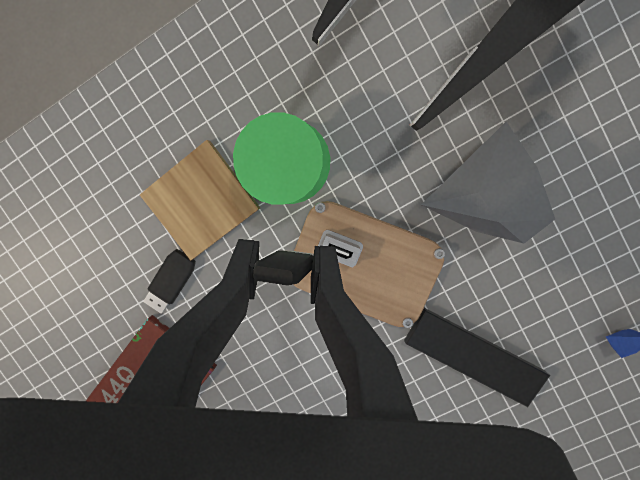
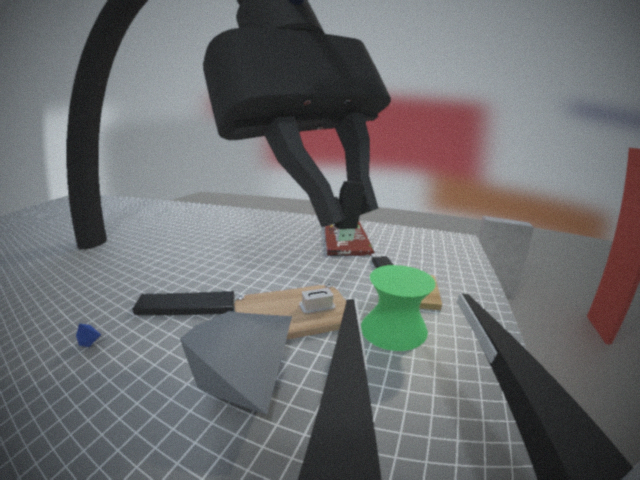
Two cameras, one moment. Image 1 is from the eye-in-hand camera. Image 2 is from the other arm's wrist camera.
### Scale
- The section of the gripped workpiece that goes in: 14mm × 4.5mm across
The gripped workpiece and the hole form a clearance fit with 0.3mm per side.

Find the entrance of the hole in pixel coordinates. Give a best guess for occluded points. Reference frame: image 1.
(339, 251)
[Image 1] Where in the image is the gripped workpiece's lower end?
(299, 256)
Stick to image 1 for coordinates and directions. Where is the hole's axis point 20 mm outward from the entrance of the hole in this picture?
(339, 259)
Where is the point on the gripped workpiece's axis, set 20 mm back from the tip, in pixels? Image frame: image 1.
(288, 264)
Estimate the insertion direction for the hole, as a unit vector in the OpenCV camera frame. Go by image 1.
[0.08, -0.16, 0.98]
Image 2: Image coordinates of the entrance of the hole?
(317, 293)
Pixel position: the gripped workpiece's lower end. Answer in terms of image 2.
(343, 239)
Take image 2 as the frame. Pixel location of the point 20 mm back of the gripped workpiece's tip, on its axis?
(348, 212)
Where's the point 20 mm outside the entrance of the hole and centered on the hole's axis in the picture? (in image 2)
(317, 269)
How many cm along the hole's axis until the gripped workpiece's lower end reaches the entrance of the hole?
3.95 cm
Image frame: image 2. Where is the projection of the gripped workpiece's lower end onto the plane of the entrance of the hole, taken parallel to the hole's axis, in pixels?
(341, 288)
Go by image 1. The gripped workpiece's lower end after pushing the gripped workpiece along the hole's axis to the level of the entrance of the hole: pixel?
(306, 241)
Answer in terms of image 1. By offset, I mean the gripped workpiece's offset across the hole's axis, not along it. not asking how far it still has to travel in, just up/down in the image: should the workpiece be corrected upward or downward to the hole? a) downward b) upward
a
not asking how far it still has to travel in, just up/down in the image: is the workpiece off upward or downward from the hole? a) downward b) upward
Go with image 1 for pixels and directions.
b
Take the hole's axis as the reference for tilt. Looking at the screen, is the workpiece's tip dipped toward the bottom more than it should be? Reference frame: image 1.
Yes
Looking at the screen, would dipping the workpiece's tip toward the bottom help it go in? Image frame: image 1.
No
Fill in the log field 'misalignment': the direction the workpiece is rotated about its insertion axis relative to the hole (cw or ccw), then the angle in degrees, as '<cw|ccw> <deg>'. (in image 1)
ccw 15
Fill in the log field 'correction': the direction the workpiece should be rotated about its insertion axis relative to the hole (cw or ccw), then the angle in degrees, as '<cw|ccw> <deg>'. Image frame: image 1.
cw 15
